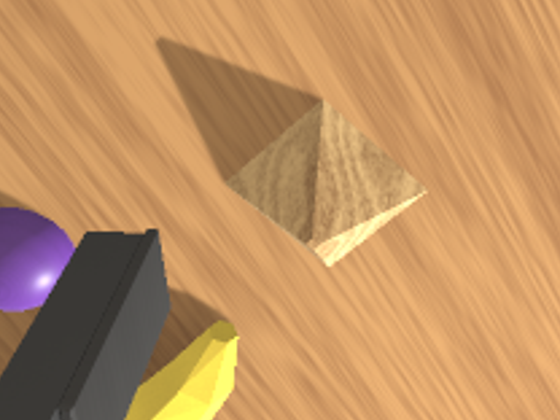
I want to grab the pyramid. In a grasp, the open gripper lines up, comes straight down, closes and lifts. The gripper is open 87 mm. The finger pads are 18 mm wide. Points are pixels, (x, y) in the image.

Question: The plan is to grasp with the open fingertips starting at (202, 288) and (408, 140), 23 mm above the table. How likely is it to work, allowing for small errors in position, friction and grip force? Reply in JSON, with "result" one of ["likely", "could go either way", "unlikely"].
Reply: {"result": "could go either way"}
